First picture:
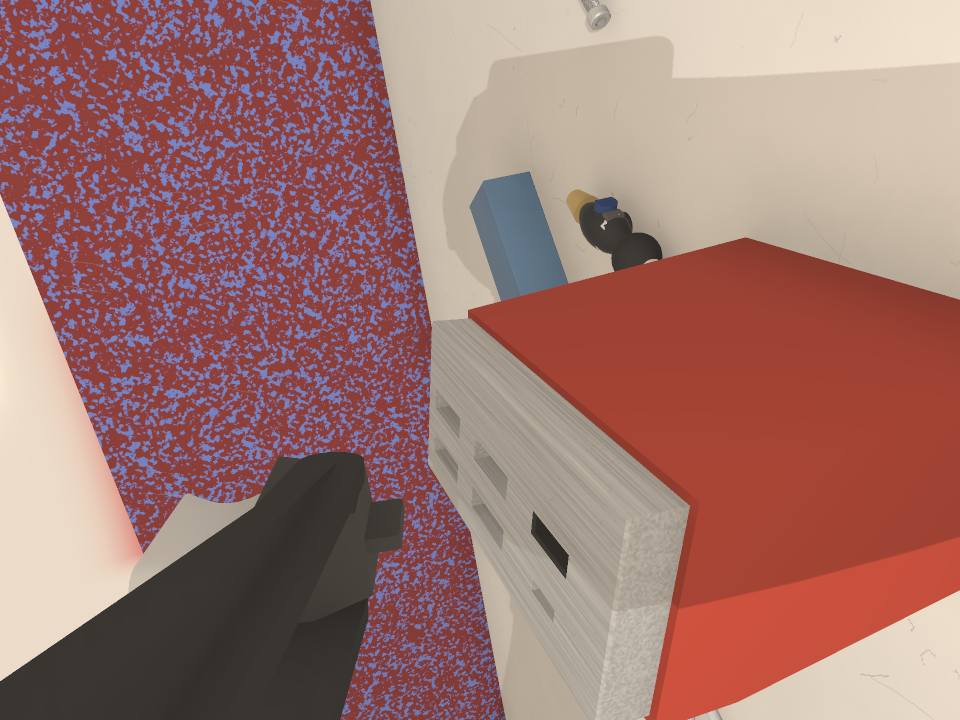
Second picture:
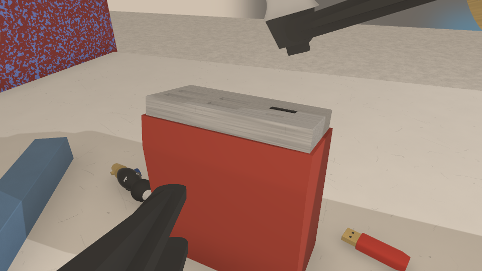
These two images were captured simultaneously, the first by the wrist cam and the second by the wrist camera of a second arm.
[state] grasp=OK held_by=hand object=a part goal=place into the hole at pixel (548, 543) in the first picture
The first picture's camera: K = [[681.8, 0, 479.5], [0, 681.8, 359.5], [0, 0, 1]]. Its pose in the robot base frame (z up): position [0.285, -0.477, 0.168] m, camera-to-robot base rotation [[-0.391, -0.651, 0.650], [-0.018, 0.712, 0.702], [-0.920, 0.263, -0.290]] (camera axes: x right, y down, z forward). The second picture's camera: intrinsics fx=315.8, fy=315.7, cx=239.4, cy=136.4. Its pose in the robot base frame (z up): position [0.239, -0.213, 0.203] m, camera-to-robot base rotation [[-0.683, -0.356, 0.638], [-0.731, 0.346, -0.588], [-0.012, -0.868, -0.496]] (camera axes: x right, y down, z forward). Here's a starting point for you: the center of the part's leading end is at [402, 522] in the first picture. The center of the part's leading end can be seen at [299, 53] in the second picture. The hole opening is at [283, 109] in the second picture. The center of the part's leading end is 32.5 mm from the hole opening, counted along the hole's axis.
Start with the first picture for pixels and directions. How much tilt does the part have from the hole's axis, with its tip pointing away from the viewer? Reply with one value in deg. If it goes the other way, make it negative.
-20
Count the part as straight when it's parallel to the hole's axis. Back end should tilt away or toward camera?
toward
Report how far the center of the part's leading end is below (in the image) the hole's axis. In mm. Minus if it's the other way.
-9.5
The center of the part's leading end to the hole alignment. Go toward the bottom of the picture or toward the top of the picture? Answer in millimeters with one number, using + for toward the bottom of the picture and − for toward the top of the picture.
9.5
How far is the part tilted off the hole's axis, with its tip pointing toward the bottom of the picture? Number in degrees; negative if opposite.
3
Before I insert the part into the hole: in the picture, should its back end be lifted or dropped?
Dropped
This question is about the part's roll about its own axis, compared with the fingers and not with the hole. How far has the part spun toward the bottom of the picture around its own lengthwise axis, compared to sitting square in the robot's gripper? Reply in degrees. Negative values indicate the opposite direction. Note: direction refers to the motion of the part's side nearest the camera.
9
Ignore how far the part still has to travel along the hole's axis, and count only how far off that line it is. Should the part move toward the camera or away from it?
away
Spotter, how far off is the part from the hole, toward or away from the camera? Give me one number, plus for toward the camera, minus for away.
+9.4 mm
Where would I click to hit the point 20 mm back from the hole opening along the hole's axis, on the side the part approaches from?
[459, 562]
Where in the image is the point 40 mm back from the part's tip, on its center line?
[185, 555]
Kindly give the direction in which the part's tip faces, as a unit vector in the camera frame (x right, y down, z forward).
[0.99, -0.15, 0.02]
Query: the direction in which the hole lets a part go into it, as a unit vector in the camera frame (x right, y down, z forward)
[0.93, -0.09, 0.36]
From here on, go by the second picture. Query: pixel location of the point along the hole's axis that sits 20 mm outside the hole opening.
[287, 76]
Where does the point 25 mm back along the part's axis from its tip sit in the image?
[289, 9]
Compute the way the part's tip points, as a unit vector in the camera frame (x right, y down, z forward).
[0.28, 0.89, 0.36]
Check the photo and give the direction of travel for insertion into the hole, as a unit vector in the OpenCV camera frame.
[-0.07, 0.94, 0.34]
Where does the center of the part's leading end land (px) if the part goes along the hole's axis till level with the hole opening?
[292, 105]
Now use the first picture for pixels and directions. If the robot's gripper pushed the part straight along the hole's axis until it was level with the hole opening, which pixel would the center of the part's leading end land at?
[558, 493]
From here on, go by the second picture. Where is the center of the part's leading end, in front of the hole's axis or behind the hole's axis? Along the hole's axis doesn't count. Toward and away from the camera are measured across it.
Behind
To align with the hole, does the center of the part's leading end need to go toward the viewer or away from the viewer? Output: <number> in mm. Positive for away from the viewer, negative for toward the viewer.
-12.3
